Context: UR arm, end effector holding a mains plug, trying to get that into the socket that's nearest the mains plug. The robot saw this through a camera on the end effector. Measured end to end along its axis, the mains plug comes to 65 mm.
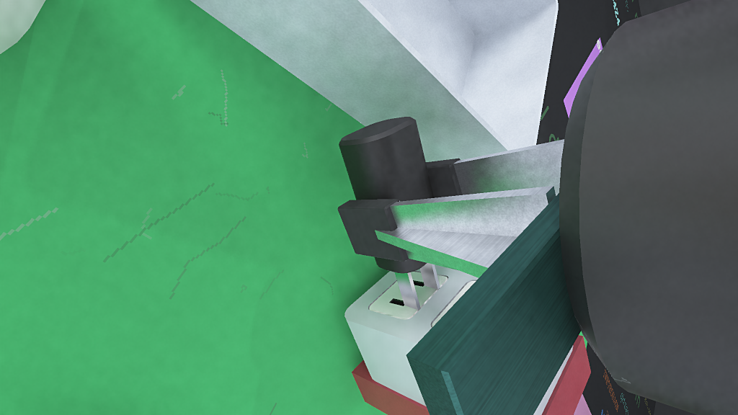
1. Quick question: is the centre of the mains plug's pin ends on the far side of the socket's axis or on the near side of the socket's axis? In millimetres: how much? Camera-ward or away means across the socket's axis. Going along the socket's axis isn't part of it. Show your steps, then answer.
Tip at x=422, y=297, socket at x=408, y=292
Gap along the axis ≈ 0.4 mm
Pushed straight in, it lands at x=423, y=297
Its miss has a component of 10.0 px to the near side
Scale that way ≈ 1.42 px/mm
Offset = 10.0 / 1.42 = 7.0 mm
So: near side, 7.0 mm
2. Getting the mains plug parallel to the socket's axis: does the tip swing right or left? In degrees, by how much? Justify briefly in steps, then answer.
Tip at x=422, y=297
50 mm back along its center line: x=388, y=172
If it were straight, that would be at x=378, y=173
The difference has a component of 9.3 px right
At about 3.04 px/mm, that's 9.3 / 3.04 = 3.1 mm
Its rear end leans asin(3.1 / 50) = 4° that way, so its tip points left
So: right, 4 degrees
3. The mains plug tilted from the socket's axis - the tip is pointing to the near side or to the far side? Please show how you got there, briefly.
If it were straight, the mains plug would be seen about 58° from end-on
It's seen about 54° from end-on
Its rear end leans 58 - 54 = 4° to the near side, so its tip points to the far side
So: far side
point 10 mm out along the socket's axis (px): x=400, y=270
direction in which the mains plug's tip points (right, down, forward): [0.28, 0.90, 0.35]
